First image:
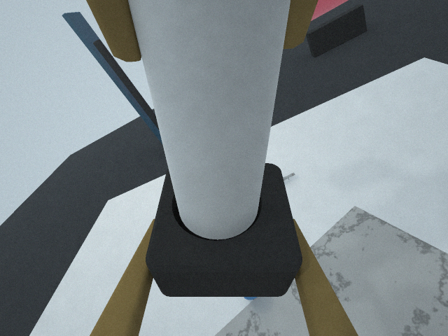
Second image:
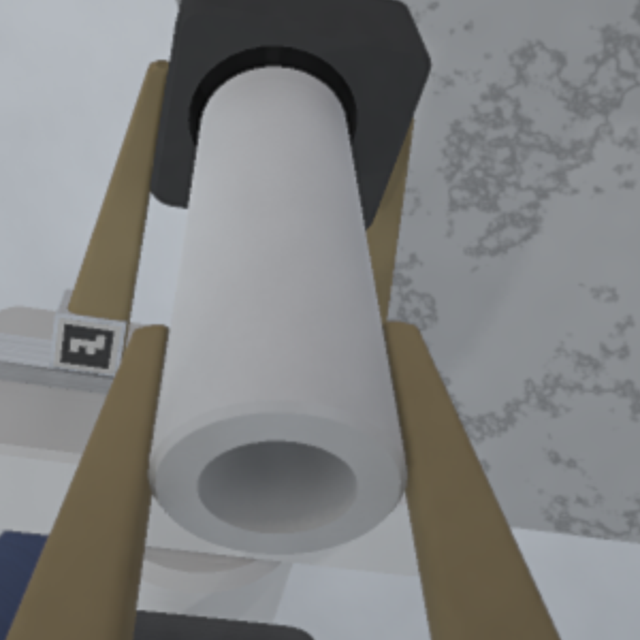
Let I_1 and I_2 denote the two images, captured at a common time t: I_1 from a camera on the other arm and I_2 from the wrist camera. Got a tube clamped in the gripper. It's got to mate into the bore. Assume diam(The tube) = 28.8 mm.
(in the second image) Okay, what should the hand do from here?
Shift the tube 0.002 m closer to the camera. Then push it straight in.
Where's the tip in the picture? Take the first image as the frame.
(218,203)
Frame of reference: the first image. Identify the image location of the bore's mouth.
(216,199)
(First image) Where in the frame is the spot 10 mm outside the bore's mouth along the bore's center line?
(216,181)
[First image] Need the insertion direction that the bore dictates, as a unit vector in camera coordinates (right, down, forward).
[0.00, 0.71, 0.70]
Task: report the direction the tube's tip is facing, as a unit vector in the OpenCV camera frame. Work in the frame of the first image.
[0.01, 0.72, 0.70]
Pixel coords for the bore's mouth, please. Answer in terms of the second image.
(272,122)
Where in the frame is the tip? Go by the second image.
(273,132)
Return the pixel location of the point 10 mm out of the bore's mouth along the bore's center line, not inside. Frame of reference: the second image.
(273,151)
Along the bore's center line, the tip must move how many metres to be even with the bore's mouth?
0.000 m
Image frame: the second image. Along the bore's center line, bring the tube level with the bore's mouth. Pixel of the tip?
(273,131)
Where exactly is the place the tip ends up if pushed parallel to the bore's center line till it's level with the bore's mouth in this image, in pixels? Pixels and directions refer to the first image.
(218,204)
